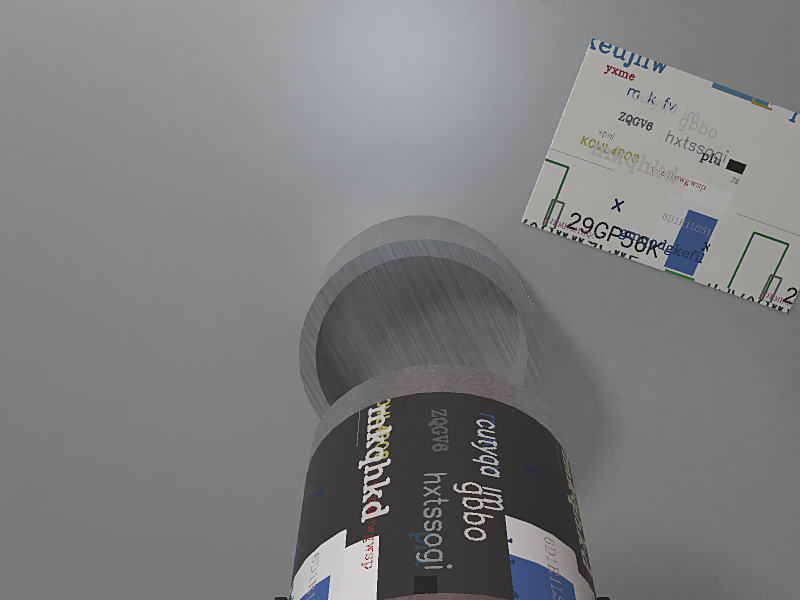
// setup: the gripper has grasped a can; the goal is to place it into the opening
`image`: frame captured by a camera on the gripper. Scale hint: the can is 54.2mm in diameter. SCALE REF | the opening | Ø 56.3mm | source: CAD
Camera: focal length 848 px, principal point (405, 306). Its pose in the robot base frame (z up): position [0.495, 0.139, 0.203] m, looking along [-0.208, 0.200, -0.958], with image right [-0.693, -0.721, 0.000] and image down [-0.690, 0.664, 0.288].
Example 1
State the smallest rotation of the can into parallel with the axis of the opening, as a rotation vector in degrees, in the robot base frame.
[13, 13, 0]

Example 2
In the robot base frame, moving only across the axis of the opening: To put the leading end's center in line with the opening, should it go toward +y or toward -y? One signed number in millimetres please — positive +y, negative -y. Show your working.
Move to the right ≈ -2.3 mm, along [-0.64, -0.77, 0.00]
Move away from the viewer ≈ -4.9 mm, along [-0.77, 0.64, 0.00]
y: -2.3 × -0.77 + -4.9 × 0.64 = -1.4 mm
Final answer: -1.4

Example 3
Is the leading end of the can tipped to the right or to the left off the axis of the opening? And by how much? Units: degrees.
right, 2°

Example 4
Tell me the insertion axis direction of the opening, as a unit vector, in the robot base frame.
[0.00, 0.00, -1.00]

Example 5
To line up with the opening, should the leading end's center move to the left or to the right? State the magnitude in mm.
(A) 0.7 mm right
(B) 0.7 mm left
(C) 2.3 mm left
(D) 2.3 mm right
C

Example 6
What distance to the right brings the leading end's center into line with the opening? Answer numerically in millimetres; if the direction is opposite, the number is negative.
-2.3

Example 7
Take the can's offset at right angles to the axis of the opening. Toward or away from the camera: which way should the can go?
Toward the camera

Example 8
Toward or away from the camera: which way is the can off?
Away from the camera

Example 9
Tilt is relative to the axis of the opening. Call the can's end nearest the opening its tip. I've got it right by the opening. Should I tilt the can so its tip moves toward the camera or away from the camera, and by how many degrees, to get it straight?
Tip away from the camera, 19°

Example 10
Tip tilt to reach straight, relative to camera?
19° away from the camera.

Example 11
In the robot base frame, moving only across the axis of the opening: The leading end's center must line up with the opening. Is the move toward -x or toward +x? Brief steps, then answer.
Move to the right ≈ -2.3 mm, along [-0.64, -0.77, 0.00]
Move away from the viewer ≈ -4.9 mm, along [-0.77, 0.64, 0.00]
x: -2.3 × -0.64 + -4.9 × -0.77 = 5.2 mm
Final answer: +x

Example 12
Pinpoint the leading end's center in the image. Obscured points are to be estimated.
(437, 456)

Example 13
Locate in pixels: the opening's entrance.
(421, 359)

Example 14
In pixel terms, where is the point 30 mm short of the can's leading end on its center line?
(441, 573)

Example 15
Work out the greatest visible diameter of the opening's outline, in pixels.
212 px

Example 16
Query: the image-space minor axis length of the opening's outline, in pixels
198 px

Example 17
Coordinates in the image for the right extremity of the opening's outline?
(527, 352)

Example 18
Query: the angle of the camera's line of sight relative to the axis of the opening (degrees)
20°

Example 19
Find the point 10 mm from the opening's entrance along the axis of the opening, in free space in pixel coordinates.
(422, 372)

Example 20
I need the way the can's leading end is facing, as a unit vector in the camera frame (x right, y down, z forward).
[0.01, -0.58, 0.81]

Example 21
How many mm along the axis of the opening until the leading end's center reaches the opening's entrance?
47.0 mm

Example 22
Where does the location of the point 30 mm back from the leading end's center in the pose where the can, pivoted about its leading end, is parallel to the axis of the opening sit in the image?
(443, 532)

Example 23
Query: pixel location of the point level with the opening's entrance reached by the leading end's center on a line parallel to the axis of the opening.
(431, 375)

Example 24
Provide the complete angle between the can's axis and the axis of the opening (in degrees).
19°
